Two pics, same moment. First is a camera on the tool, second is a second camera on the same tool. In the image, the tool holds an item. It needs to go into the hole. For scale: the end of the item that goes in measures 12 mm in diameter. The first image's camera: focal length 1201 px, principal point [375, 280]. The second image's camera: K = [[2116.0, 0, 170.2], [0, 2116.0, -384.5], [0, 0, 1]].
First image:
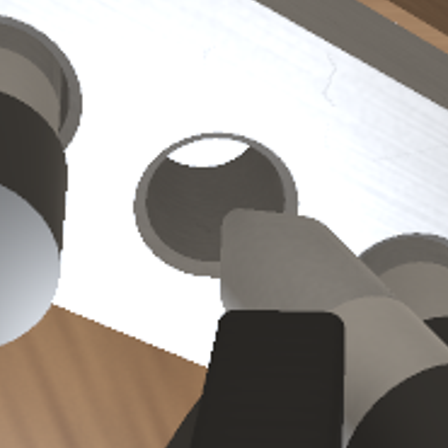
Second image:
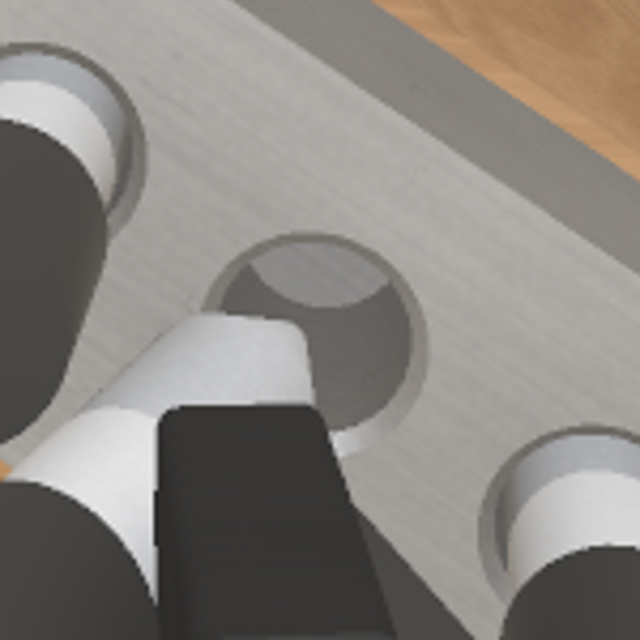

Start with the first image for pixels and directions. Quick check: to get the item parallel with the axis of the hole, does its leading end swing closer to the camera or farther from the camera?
Farther
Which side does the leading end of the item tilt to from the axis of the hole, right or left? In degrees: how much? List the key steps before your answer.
Leading end at [236, 222]
30 mm back along its center line: [382, 392]
If it were straight, that would be at [269, 413]
The difference has a component of 116.5 px right
At about 13.15 px/mm, that's 116.5 / 13.15 = 8.9 mm
Its tail end leans asin(8.9 / 30) = 17° that way, so its leading end points left
So: Left, 17 degrees
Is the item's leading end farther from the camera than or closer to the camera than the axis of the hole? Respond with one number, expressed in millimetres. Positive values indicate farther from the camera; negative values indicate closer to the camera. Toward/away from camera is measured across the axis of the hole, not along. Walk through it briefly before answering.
The first image: leading end at [236, 222], hole at [217, 207]
The second image: leading end at [285, 342], hole at [312, 345]
Let g be the gap along the axis, d the offset away from the first image's camera, and s the offset to the right in the first image
s ≈ 1.6 mm
In the first image it looks 1.7 mm out along the axis: 0.47 g + 0.88 d - 0.01 s = 1.7
In the second image it looks 0.0 mm out along the axis: 0.4 g - 0.91 d + 0.15 s = 0.0
Solving: g = 1.7 mm, d = 1.0 mm
So: +1.0
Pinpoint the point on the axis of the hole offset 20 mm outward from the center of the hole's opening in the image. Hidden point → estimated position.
[233, 320]
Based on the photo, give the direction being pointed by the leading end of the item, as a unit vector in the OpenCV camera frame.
[-0.46, -0.47, 0.75]
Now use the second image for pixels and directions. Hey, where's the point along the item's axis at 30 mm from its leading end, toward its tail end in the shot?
[93, 551]
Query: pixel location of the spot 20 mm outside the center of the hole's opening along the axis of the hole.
[298, 487]
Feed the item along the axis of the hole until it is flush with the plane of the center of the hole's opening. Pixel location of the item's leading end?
[287, 332]
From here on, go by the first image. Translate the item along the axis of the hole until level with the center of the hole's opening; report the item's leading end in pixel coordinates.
[235, 214]
